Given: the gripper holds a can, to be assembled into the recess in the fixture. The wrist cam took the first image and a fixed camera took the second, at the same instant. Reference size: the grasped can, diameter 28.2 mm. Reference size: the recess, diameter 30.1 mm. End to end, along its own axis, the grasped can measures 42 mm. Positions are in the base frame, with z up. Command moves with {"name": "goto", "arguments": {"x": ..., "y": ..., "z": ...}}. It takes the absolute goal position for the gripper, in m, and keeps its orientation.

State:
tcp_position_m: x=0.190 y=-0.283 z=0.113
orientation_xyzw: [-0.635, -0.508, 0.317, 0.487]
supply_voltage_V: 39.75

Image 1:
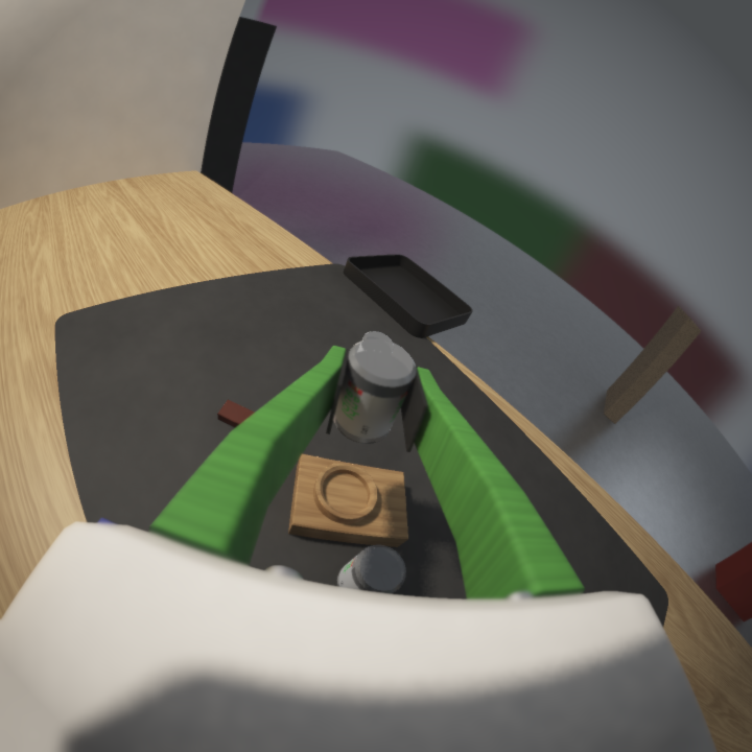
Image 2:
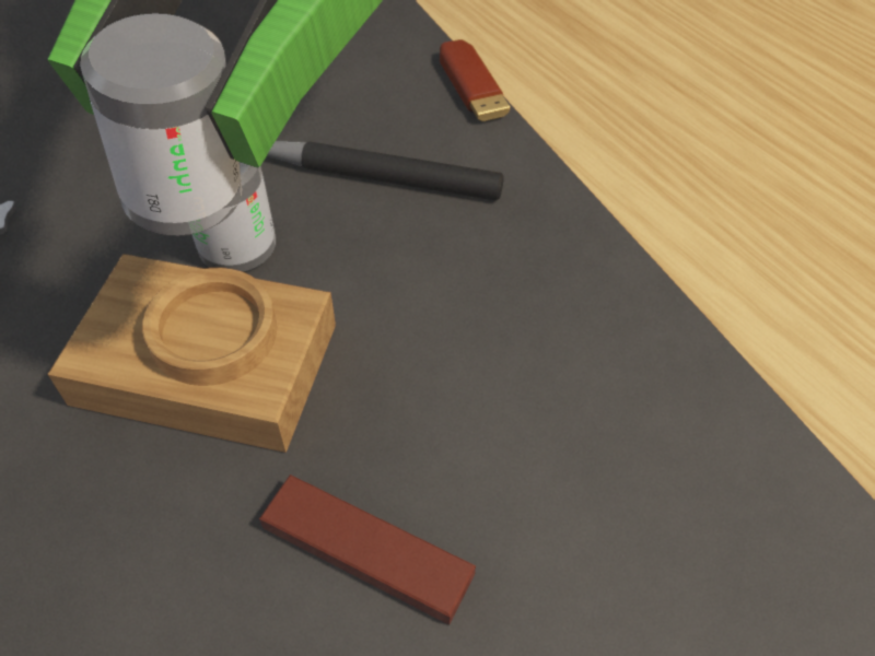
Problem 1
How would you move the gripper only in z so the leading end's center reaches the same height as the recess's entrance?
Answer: {"name": "goto", "arguments": {"x": 0.190, "y": -0.283, "z": 0.056}}

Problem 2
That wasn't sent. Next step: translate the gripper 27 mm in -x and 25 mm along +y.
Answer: {"name": "goto", "arguments": {"x": 0.163, "y": -0.258, "z": 0.113}}
